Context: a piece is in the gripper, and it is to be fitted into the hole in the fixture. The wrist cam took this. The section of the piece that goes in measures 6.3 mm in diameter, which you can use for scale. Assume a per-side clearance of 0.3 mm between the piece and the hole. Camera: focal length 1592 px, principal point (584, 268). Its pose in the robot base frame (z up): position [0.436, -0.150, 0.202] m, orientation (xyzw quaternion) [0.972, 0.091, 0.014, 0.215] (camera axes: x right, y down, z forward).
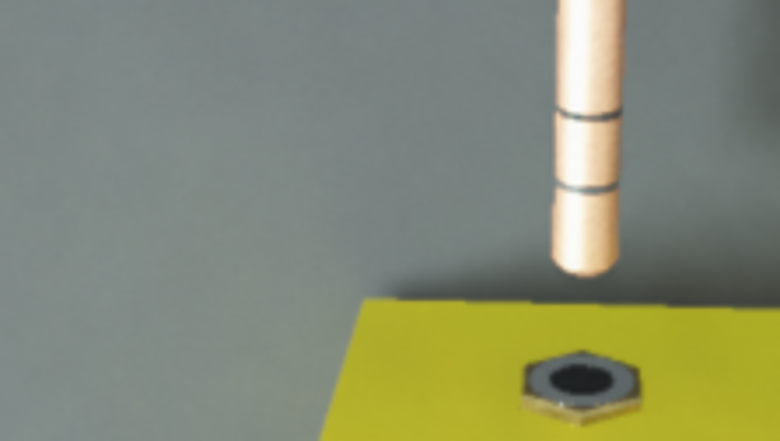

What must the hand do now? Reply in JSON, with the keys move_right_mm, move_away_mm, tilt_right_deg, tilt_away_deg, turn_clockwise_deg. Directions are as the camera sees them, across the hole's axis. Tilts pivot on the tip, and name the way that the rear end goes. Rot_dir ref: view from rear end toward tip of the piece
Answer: {"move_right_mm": -0.1, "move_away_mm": -0.3, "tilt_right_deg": 0, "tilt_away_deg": 0, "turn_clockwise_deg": 0}

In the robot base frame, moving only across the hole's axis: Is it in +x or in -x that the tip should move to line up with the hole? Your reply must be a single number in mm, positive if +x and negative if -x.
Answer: -0.1

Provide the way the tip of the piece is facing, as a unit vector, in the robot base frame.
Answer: [0.16, -0.99, -0.01]

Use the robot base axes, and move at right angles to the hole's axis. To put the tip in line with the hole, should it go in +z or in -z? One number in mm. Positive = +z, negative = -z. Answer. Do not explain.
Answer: 0.3

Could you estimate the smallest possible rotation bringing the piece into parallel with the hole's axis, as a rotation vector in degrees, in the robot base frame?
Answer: [0, 0, 0]

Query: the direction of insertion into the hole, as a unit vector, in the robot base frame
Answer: [0.16, -0.99, 0.00]

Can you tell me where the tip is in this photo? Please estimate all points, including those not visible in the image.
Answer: (585, 265)

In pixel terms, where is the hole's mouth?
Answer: (581, 380)

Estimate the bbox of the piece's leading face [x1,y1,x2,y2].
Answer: [563, 256, 606, 274]

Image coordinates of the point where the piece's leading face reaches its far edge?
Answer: (585, 256)

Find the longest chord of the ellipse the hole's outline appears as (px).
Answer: 66

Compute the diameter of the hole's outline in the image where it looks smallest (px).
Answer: 32

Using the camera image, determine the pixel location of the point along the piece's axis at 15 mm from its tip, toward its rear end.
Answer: (589, 126)

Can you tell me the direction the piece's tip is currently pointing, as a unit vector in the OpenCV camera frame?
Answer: [-0.02, 0.90, 0.43]

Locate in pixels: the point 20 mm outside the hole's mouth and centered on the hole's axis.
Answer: (586, 204)

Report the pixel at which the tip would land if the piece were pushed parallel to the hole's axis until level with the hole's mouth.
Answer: (582, 378)

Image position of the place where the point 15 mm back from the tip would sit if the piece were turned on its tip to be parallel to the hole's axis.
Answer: (588, 126)
